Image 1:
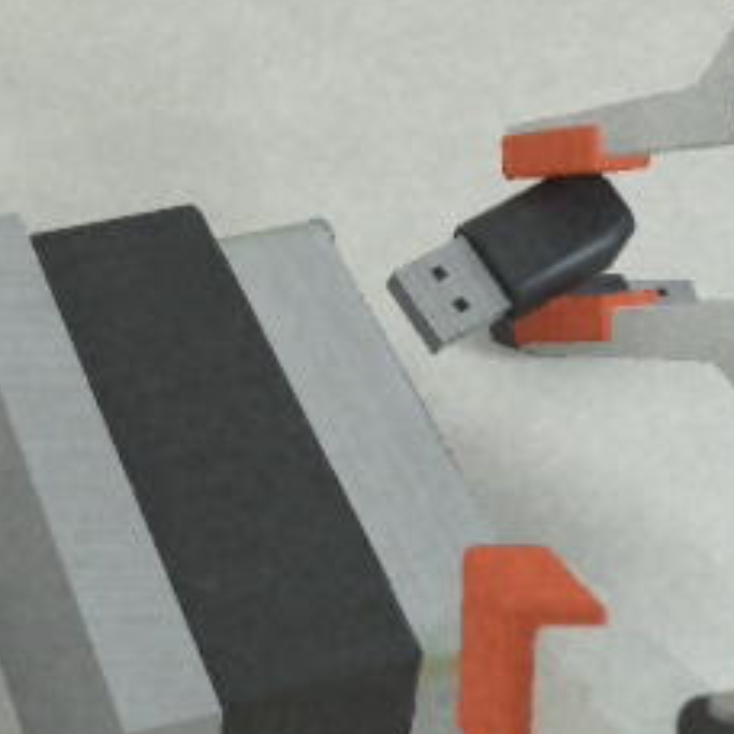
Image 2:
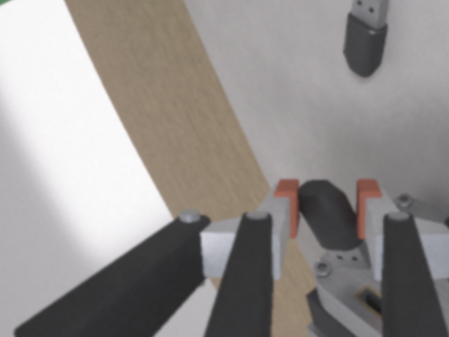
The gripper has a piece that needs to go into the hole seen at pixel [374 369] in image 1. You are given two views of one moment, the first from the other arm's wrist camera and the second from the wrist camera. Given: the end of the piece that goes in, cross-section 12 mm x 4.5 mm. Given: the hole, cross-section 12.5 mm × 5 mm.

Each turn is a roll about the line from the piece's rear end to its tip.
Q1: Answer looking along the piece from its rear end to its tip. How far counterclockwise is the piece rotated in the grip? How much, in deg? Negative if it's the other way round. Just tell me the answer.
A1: -24
